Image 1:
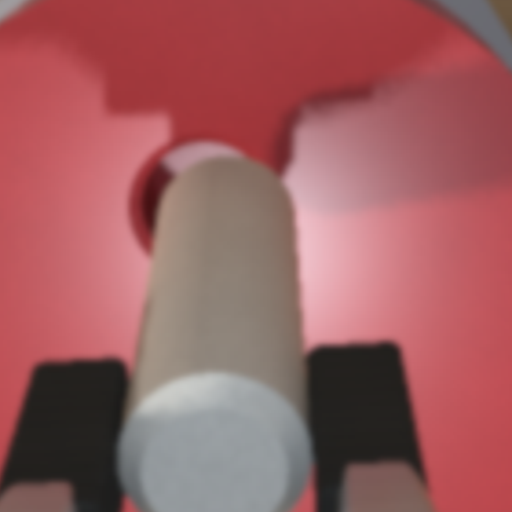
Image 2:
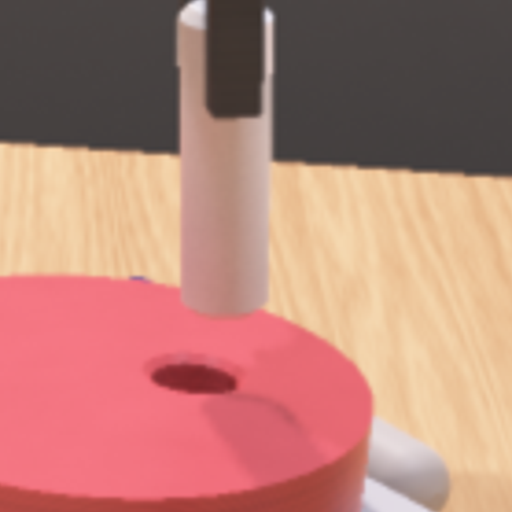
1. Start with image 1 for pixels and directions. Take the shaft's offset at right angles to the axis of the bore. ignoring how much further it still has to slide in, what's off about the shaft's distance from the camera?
it's too close
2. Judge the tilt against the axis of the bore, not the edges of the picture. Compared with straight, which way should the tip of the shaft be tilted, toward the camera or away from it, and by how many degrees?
Away from the camera, 5°
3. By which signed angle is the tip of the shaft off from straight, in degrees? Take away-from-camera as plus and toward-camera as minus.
-5°
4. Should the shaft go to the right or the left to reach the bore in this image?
The left
